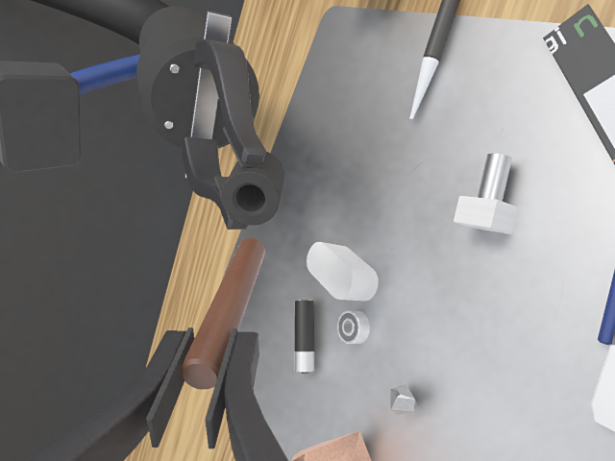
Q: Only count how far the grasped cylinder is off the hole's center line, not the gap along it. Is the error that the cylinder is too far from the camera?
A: Yes

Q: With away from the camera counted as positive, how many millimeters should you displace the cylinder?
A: -22 mm

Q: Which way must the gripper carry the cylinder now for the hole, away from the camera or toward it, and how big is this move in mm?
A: Toward the camera, 22 mm.

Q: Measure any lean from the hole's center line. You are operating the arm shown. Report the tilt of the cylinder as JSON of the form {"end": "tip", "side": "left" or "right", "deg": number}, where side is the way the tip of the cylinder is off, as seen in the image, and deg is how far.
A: {"end": "tip", "side": "right", "deg": 3}

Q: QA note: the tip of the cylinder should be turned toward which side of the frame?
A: Left

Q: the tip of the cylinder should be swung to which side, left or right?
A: left

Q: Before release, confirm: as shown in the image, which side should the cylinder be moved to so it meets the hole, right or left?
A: Left
